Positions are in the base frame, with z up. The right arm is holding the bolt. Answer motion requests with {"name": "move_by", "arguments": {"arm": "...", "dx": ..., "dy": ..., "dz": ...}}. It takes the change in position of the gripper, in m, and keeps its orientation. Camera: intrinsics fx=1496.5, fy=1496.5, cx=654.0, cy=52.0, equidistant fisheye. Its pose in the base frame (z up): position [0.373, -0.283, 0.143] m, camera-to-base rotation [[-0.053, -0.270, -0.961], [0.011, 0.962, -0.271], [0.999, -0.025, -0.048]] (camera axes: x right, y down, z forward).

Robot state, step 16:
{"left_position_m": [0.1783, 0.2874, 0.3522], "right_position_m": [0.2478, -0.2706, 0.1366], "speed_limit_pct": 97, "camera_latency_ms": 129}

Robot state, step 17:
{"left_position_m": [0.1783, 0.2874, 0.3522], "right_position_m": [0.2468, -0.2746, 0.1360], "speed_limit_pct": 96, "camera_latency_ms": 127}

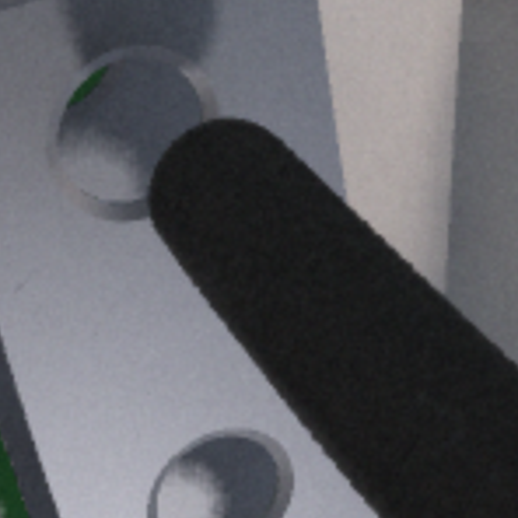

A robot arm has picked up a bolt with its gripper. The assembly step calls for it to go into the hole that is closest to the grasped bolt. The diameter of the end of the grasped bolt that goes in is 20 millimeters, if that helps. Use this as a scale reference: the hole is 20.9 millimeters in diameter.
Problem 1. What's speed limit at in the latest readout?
96%
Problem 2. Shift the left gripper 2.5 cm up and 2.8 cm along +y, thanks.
{"name": "move_by", "arguments": {"arm": "left", "dx": 0.0000, "dy": 0.0280, "dz": 0.0250}}
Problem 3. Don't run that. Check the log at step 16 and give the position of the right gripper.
[0.2478, -0.2706, 0.1366]
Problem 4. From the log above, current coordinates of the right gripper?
[0.2468, -0.2746, 0.1360]
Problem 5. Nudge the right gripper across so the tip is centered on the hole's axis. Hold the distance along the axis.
{"name": "move_by", "arguments": {"arm": "right", "dx": 0.0050, "dy": -0.0005, "dz": -0.0041}}
